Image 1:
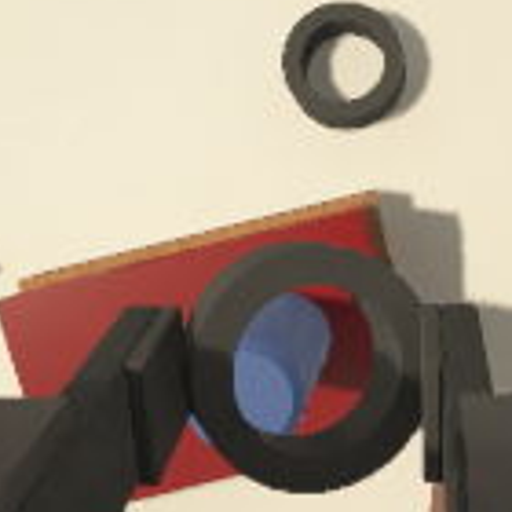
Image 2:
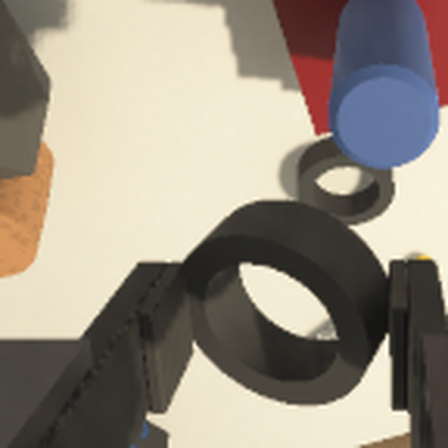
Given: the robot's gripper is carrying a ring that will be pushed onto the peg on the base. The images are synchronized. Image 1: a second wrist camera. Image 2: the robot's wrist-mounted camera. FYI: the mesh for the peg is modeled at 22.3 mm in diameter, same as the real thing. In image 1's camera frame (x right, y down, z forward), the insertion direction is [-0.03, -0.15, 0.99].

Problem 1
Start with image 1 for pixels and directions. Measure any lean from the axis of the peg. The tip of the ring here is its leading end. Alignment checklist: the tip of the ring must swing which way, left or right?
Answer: right

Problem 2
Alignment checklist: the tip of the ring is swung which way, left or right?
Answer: left

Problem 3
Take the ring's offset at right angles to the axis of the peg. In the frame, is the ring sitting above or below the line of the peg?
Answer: Above

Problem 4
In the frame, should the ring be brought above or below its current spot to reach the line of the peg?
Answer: Below

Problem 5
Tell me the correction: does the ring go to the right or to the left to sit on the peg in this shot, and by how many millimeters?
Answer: To the left, 14.3 millimeters
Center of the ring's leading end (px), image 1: [298, 356]
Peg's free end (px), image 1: [242, 400]
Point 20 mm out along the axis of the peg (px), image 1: [221, 432]
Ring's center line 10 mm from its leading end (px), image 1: [317, 369]
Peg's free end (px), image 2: [384, 122]
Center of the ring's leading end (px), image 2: [301, 285]
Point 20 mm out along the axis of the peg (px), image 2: [385, 168]
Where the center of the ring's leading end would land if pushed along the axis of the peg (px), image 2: [314, 191]
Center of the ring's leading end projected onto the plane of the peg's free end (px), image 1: [319, 317]

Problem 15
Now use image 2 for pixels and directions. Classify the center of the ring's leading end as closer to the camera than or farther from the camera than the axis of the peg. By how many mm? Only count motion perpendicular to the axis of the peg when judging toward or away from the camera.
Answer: Farther, 16.5 mm
